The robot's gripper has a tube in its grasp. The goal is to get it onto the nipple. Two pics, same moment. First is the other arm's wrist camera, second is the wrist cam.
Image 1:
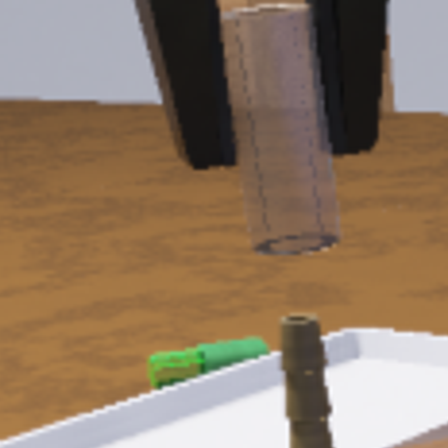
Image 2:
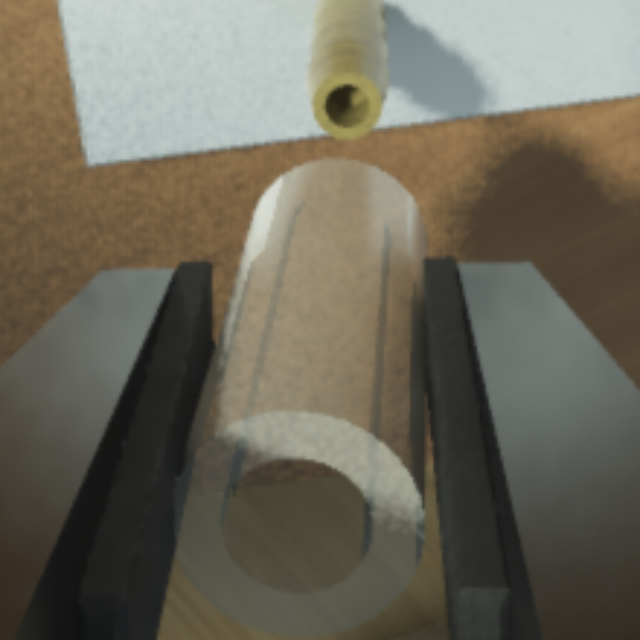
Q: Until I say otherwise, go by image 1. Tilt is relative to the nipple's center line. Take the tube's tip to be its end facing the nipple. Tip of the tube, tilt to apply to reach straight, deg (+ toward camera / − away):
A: 3°
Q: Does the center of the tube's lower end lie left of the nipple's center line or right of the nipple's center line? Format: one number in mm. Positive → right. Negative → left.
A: 0.7
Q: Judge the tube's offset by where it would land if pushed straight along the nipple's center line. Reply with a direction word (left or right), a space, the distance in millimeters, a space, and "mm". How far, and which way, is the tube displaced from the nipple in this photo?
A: right 0.7 mm
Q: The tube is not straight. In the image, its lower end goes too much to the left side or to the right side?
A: right
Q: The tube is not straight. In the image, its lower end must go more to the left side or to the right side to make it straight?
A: left
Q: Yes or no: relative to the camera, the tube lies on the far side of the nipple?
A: No
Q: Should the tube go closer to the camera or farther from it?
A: Farther
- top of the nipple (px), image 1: (298, 318)
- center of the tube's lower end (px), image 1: (296, 244)
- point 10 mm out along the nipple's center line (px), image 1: (291, 244)
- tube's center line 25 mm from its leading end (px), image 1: (268, 46)
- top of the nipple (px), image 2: (347, 106)
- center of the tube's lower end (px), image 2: (338, 239)
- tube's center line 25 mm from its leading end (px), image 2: (304, 469)
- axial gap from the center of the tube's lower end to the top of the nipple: 10.9 mm
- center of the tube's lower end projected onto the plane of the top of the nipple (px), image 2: (340, 179)
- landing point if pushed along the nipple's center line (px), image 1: (305, 327)
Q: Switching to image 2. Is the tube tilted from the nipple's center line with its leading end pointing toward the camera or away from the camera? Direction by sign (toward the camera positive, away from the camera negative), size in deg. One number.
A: 3
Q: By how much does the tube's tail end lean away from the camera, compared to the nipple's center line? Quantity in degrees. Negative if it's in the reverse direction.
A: 3
